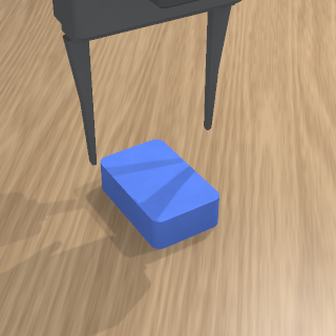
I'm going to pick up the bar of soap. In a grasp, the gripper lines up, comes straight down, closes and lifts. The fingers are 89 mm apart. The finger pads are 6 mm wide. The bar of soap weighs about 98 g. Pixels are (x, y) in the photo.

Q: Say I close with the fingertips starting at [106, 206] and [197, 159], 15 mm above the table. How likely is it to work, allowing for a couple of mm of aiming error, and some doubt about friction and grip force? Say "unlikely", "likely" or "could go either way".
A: likely
